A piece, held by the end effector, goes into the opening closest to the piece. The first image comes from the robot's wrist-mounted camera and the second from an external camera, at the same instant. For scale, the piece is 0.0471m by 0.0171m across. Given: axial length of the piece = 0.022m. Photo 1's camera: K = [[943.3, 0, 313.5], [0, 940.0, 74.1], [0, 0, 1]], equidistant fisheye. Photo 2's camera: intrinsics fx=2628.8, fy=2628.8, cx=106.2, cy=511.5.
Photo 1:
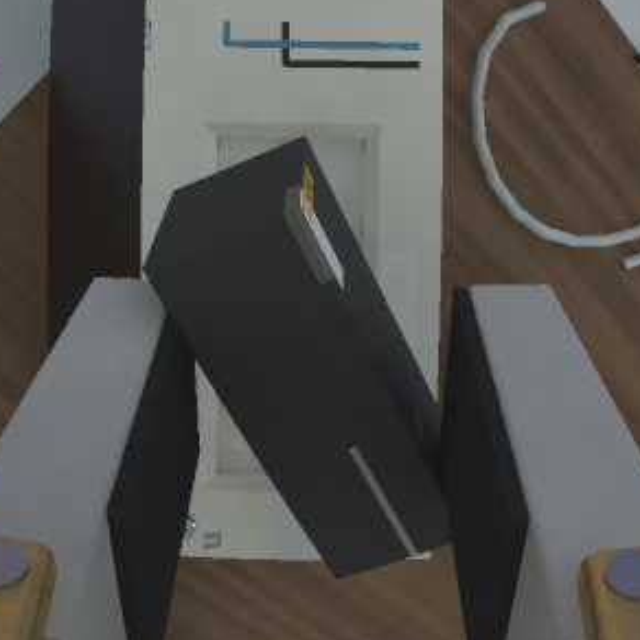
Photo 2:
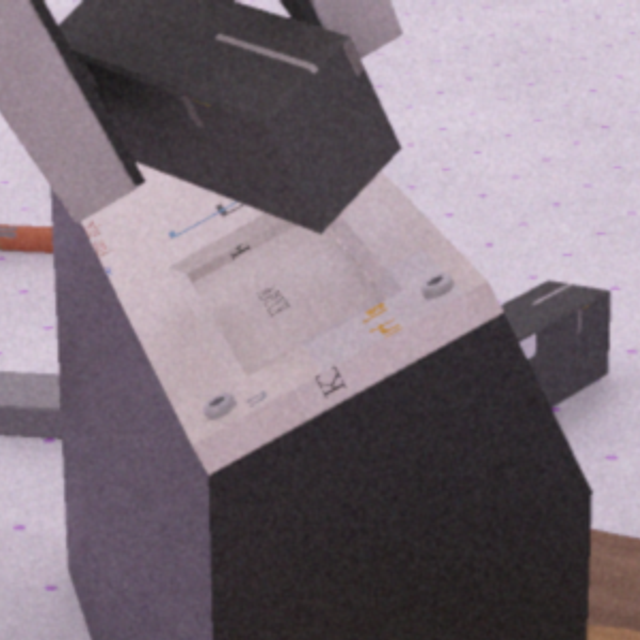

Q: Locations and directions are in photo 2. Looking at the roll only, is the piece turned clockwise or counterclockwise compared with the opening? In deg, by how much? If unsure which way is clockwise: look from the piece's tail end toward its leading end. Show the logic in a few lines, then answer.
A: Across its leading end, its midline runs from (209, 189) to (282, 113)
Matched to the opening, that would run from (196, 179) to (295, 122)
So it's rolled about 25° counterclockwise
So: counterclockwise, 25°

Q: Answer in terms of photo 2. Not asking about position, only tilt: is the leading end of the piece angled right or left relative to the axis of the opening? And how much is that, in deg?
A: 0°

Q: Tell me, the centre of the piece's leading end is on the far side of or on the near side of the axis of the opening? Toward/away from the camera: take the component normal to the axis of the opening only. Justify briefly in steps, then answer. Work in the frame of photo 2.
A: Leading end at (245, 151), opening at (277, 278)
Gap along the axis ≈ 17.8 mm
Pushed straight in, it lands at (301, 257)
Its miss has a component of 6.7 px to the far side
Scale that way ≈ 2.4 px/mm
Offset = 6.7 / 2.4 = 2.8 mm
So: far side

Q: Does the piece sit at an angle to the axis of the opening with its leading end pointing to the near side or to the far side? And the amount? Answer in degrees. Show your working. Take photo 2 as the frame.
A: If it were straight, the piece would be seen about 73° from end-on
It's seen about 53° from end-on
Its tail end leans 73 - 53 = 20° to the near side, so its leading end points to the far side
So: far side, 20°

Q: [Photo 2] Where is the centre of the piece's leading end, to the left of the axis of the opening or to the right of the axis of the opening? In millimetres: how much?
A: right, 4.4 mm

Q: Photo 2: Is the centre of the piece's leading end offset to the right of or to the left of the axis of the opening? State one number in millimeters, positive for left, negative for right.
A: -4.4

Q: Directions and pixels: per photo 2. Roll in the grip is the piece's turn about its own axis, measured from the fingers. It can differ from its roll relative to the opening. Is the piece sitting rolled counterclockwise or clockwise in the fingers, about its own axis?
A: counterclockwise
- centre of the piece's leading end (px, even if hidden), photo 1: (322, 321)
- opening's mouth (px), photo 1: (288, 314)
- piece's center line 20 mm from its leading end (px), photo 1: (320, 414)
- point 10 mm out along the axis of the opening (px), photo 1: (286, 328)
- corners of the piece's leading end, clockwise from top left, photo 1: (181, 191), (302, 140), (446, 430), (338, 468)
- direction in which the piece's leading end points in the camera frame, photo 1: [0.02, -0.27, 0.96]
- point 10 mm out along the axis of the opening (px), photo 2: (245, 218)
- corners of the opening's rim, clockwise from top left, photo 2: (181, 264), (305, 195), (386, 293), (245, 371)
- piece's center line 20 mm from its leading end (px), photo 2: (190, 45)
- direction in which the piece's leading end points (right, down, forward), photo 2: [0.41, 0.62, 0.67]
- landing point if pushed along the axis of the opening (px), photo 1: (320, 297)

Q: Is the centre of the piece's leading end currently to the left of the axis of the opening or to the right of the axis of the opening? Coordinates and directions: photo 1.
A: right

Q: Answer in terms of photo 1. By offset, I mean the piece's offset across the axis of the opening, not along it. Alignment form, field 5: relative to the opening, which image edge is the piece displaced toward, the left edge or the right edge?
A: Right edge
